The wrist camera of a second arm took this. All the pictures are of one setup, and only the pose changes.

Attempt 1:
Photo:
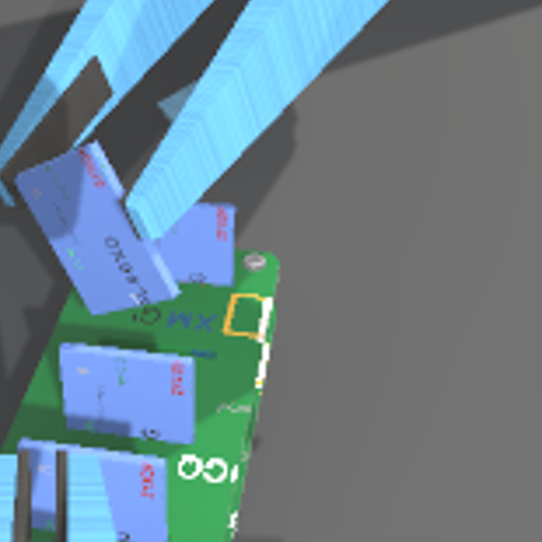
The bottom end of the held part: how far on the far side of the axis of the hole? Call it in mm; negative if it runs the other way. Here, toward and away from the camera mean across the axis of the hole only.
-5.1
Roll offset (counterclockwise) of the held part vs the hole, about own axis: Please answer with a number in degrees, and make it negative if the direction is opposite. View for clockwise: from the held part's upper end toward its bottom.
-24
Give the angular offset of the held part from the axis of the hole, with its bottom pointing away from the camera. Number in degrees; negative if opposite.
-20
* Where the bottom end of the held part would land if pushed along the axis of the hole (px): (137, 364)
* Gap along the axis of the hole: 15.1 mm

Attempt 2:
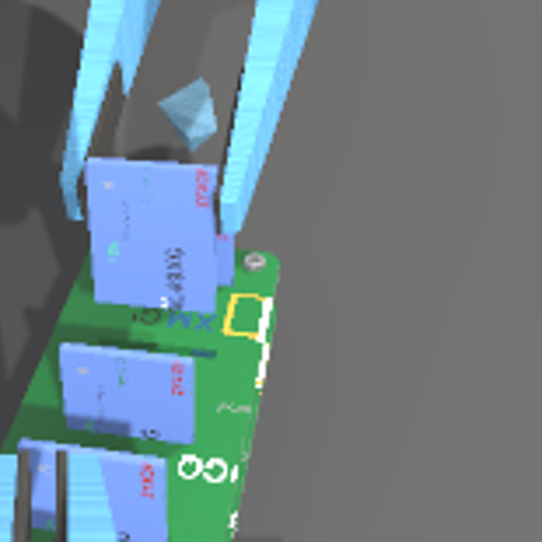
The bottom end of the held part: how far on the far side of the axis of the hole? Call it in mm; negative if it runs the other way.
0.0
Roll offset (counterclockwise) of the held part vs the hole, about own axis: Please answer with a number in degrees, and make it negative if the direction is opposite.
0
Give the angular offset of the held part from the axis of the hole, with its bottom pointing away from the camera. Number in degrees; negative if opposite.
0
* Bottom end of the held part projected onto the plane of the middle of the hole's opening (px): (156, 347)
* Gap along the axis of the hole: 11.0 mm

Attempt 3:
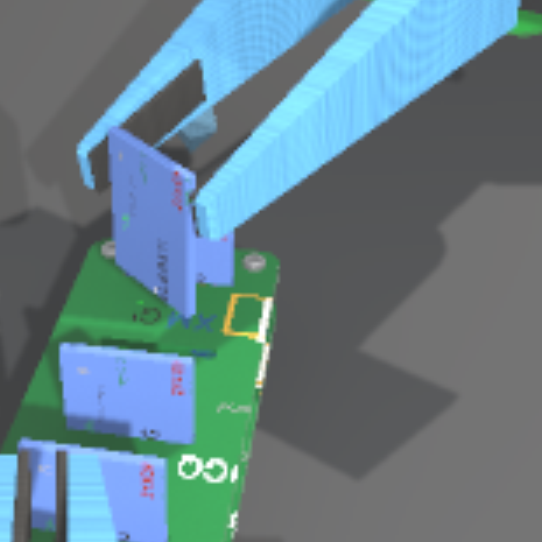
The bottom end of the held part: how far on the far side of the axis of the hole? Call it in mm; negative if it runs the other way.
5.7
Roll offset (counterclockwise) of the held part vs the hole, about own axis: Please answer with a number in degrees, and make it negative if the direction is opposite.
-41
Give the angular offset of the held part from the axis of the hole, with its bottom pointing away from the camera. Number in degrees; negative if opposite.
1
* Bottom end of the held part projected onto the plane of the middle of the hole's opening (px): (155, 330)
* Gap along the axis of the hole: 10.9 mm

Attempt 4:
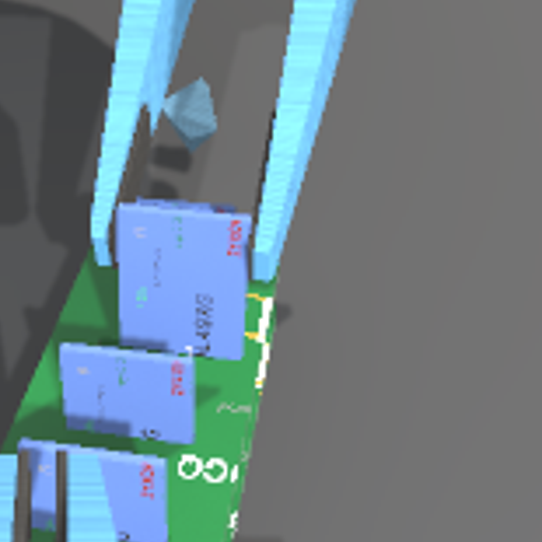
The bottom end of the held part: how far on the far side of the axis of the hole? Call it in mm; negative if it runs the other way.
-7.3
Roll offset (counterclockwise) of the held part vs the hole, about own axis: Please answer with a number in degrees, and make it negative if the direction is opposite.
0
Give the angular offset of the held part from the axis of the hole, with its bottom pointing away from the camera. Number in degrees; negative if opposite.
0
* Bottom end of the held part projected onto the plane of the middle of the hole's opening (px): (181, 370)
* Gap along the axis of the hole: 5.1 mm

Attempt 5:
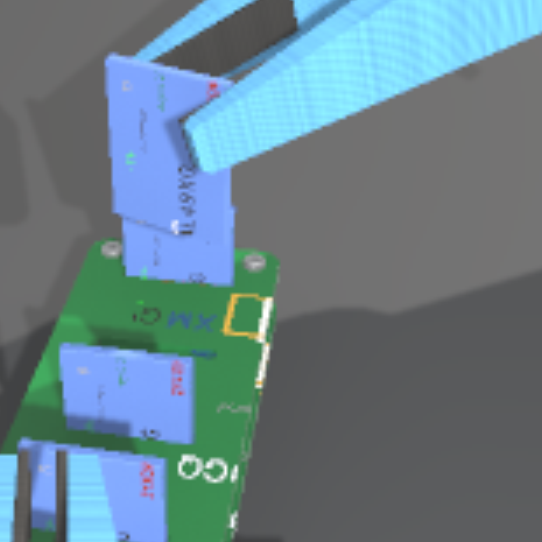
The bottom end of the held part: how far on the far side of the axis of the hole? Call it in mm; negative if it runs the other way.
0.4
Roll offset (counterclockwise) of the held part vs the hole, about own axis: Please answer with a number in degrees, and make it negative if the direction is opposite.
-20
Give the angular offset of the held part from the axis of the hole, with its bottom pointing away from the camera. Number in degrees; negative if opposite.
0
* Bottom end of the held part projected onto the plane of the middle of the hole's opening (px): (172, 346)
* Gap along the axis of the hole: 29.0 mm

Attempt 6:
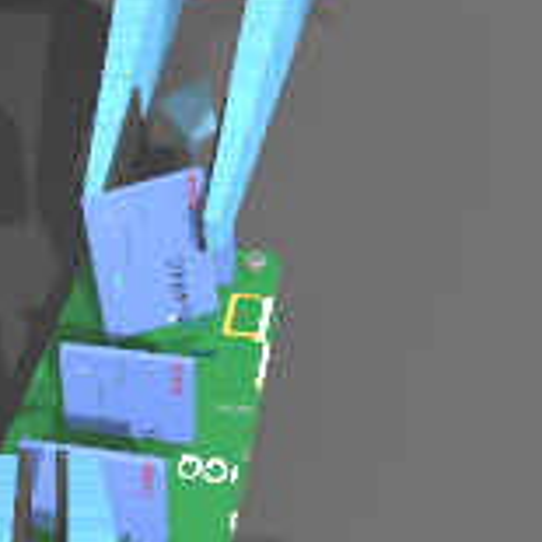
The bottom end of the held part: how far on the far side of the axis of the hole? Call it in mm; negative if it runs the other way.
2.9
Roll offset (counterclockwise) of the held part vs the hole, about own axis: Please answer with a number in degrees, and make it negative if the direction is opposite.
30
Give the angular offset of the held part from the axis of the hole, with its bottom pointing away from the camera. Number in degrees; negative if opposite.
-5
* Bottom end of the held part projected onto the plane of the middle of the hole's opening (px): (162, 338)
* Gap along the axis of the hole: 3.8 mm
